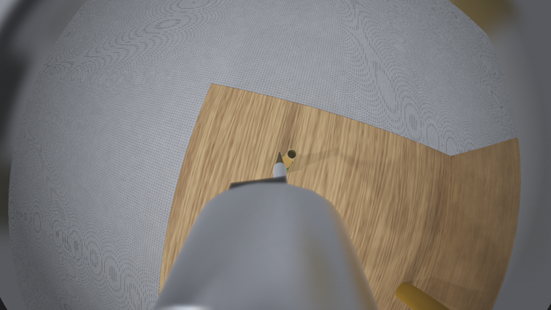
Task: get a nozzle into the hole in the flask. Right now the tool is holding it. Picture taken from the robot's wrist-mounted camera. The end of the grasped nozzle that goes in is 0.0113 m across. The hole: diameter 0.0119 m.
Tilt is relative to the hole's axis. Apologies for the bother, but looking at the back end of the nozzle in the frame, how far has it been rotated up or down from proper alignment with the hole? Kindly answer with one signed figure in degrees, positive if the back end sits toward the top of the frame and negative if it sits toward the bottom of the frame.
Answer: -31°
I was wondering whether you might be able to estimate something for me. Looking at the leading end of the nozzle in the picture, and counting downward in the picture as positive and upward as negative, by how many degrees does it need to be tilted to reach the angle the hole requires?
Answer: +31°
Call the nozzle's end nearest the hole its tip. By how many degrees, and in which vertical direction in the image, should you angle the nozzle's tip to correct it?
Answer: 31° down
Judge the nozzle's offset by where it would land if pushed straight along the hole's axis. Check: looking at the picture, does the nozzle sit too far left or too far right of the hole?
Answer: Too far left
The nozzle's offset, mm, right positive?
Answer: -17 mm
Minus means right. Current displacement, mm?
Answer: 17 mm
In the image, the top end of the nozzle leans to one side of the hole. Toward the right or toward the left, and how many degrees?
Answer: Toward the left, 3°
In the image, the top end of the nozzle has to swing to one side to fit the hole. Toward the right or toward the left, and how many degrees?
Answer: Toward the right, 3°
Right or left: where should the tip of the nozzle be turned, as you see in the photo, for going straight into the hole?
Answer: left
